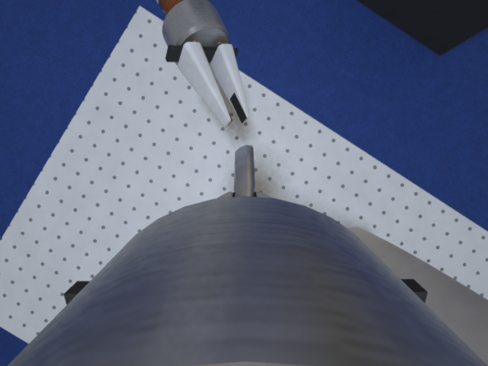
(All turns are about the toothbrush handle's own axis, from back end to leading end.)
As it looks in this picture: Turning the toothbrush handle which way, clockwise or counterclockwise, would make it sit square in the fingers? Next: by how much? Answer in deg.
clockwise, 29°
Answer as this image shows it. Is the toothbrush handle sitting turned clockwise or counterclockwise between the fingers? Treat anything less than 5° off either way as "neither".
counterclockwise
